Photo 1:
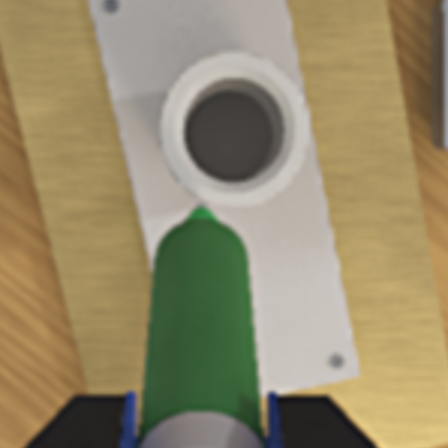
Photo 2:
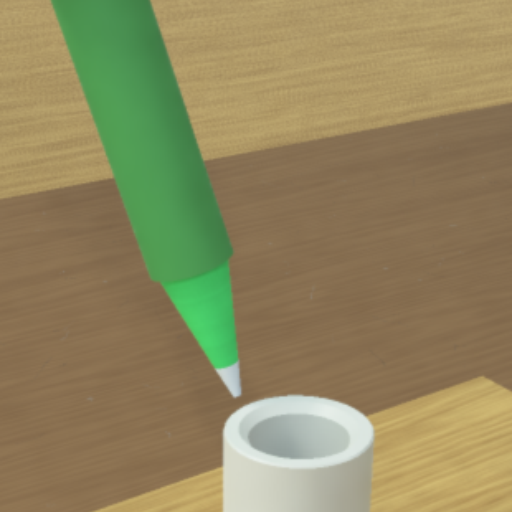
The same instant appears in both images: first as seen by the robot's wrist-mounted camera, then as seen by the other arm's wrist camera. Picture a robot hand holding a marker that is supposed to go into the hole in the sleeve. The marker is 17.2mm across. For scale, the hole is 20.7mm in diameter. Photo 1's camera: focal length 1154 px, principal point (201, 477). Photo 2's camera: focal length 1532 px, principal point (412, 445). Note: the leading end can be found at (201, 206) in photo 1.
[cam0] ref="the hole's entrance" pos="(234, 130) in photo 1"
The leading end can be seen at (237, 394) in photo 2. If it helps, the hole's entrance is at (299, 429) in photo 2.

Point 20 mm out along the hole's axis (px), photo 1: (237, 126)
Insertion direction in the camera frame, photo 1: [-0.01, -0.25, 0.97]

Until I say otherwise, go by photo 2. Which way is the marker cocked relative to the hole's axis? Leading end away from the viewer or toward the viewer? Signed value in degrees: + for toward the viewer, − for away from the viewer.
5.0

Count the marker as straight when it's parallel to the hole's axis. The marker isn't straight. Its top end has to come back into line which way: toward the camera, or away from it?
toward
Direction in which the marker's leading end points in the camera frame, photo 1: [0.00, -0.55, 0.83]
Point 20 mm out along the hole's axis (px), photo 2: (302, 339)

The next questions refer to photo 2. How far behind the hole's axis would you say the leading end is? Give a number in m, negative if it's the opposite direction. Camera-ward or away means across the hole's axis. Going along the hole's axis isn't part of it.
0.010

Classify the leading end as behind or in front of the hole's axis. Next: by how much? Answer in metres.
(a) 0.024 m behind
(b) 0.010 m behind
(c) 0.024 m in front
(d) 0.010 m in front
b
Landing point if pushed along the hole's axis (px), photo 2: (237, 405)
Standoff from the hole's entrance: 0.002 m
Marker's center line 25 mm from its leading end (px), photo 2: (198, 283)
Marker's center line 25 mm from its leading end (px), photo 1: (201, 254)
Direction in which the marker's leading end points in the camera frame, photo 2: [0.26, 0.87, 0.41]
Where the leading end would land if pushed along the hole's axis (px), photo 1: (201, 205)

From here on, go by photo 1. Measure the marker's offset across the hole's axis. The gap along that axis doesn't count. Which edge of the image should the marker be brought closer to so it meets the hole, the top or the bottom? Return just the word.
top

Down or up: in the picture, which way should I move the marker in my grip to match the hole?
up
